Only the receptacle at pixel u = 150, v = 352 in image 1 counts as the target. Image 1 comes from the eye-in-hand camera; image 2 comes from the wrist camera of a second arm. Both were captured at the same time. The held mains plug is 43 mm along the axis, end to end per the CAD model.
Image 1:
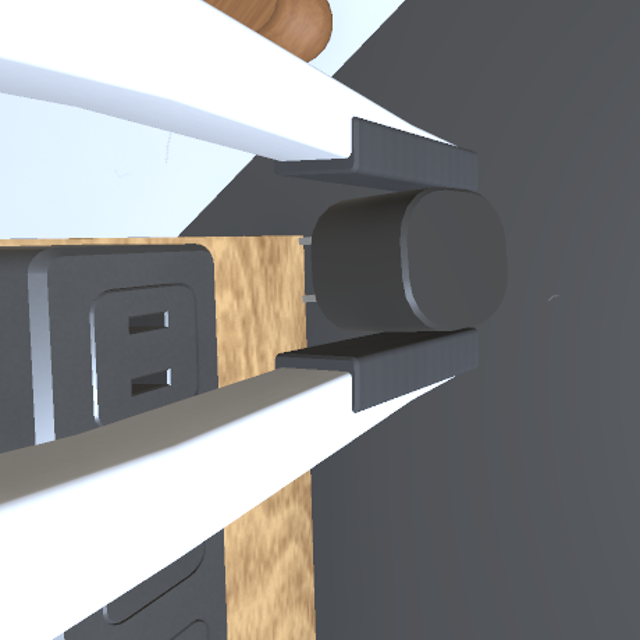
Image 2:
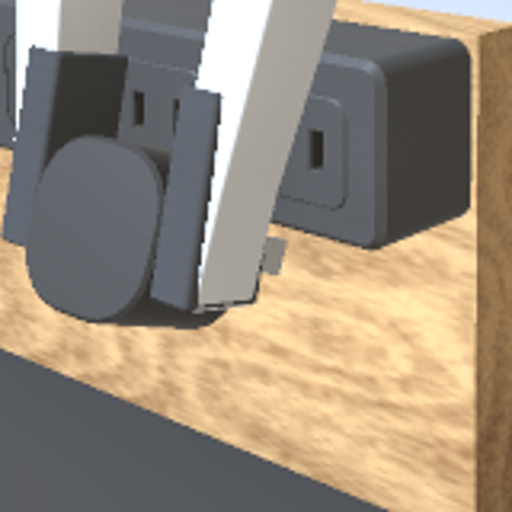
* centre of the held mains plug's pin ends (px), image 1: [313, 269]
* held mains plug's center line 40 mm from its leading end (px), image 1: [450, 258]
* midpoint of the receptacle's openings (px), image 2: [292, 145]
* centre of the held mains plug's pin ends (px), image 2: [253, 248]
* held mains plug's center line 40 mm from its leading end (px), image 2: [103, 229]
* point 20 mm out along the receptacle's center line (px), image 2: [221, 167]
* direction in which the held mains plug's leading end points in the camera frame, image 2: [0.58, 0.23, 0.78]
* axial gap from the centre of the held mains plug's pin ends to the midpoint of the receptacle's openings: 28.8 mm
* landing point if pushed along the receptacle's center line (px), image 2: [356, 210]
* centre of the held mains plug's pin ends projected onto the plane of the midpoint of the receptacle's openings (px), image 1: [189, 270]

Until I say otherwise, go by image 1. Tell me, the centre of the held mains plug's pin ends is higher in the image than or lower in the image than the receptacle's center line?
higher

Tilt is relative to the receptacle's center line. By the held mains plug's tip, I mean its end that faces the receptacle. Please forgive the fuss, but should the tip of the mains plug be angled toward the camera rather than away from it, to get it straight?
Yes

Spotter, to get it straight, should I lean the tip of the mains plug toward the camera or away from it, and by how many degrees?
Toward the camera, 20°

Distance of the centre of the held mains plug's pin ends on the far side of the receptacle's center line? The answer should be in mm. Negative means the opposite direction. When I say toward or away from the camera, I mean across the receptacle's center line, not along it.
7.4

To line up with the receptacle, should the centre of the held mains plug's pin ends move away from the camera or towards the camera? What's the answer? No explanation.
towards

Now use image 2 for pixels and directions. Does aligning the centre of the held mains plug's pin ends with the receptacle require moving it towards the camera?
no

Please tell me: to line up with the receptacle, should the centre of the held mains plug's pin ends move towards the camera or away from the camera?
away
